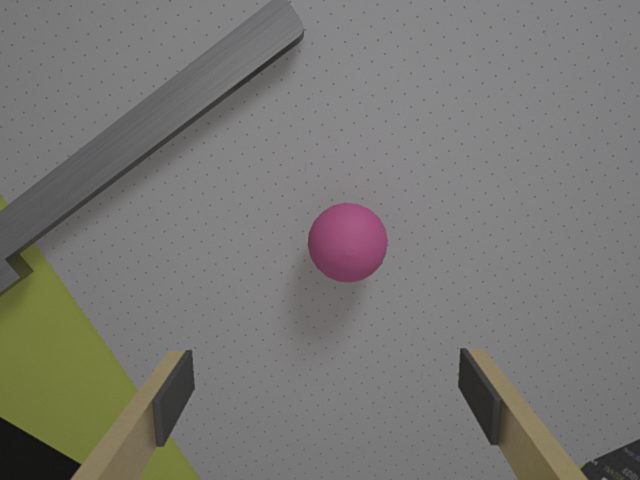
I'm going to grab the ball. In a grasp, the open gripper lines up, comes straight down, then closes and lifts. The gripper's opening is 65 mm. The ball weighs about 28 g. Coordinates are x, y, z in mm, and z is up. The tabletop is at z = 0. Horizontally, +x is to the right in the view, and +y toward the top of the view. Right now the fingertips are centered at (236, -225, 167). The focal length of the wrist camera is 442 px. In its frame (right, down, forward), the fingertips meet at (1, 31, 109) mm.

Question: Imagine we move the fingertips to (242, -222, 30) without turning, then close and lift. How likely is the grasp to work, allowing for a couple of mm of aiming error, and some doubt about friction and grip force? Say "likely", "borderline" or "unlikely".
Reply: borderline

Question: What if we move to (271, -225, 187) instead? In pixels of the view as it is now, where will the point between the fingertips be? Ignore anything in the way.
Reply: (497, 417)

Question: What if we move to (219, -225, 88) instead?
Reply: (282, 276)

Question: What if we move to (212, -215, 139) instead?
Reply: (243, 292)

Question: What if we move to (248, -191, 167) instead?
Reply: (377, 230)
